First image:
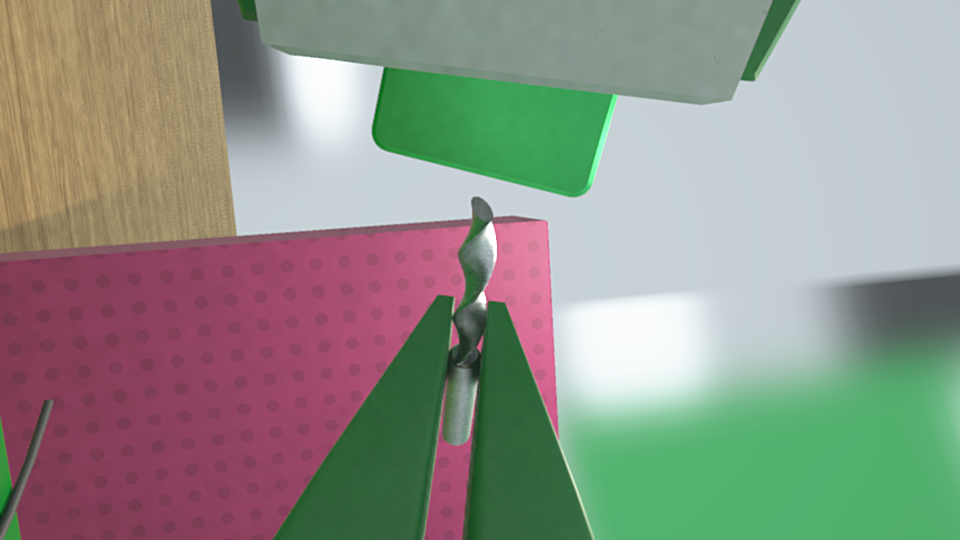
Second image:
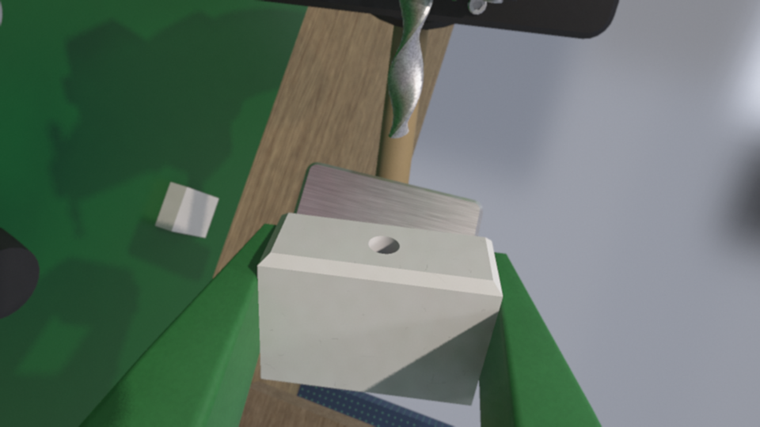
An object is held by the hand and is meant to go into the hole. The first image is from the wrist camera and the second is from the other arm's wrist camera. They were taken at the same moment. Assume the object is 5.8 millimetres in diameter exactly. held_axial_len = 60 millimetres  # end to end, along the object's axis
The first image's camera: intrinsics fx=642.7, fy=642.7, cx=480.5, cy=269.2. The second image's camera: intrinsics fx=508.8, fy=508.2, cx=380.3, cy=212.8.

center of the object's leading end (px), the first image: [482, 208]
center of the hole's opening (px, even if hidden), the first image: [500, 46]
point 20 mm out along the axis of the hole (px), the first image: [483, 191]
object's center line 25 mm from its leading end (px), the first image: [468, 324]
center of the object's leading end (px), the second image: [398, 133]
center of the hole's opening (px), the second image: [384, 244]
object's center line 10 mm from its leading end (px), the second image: [405, 74]
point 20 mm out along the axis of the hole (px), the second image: [395, 153]
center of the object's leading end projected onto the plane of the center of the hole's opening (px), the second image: [383, 251]
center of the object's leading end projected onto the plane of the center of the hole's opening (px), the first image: [502, 38]
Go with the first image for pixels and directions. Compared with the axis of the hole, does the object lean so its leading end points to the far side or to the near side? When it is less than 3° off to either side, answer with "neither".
neither
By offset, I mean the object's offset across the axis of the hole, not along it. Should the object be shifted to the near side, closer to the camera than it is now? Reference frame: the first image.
Yes
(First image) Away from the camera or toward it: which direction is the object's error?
Away from the camera.
